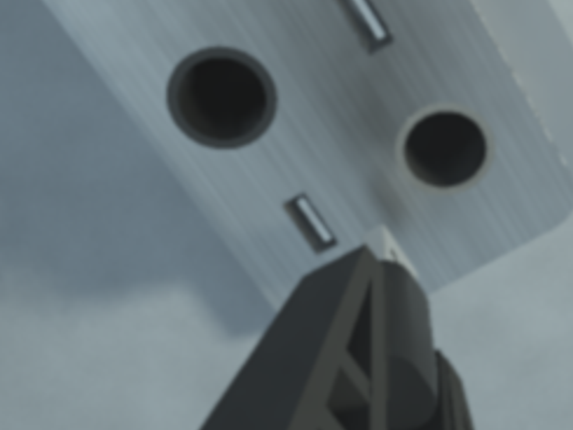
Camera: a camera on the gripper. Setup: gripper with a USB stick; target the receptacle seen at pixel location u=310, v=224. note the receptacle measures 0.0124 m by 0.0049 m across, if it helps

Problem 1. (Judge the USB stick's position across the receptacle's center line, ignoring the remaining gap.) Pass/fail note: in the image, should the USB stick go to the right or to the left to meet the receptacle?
To the left
